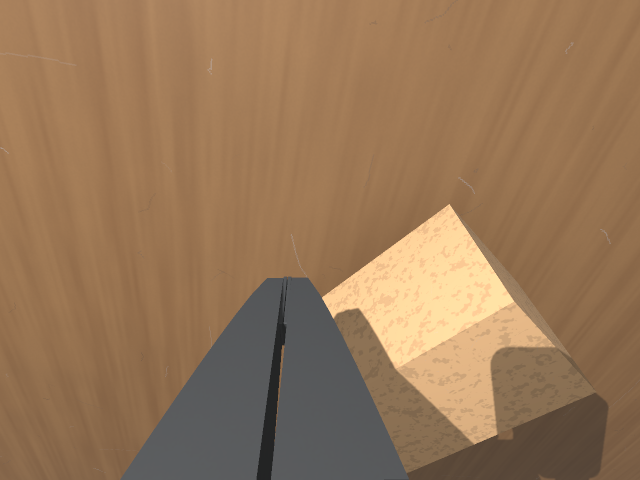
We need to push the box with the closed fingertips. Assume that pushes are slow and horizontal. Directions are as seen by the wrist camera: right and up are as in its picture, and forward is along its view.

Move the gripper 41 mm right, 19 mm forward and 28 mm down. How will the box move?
It slides along with almost no turn.

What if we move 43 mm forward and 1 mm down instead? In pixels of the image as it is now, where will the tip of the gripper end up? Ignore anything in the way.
(297, 275)
